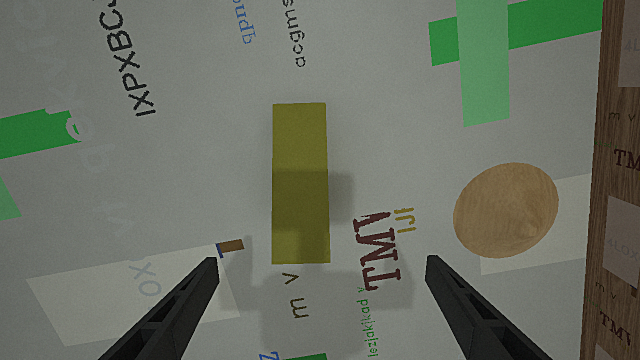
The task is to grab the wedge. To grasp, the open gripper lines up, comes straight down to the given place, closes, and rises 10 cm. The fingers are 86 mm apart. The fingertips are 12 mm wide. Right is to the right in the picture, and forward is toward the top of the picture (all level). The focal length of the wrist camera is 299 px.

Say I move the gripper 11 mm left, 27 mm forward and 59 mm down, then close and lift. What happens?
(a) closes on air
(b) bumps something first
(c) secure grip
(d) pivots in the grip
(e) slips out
c

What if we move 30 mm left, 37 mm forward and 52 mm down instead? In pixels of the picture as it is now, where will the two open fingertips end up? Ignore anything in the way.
(188, 155) and (346, 153)

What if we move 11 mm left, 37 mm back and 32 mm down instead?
(223, 293) and (378, 292)

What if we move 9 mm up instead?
(211, 282) and (433, 280)
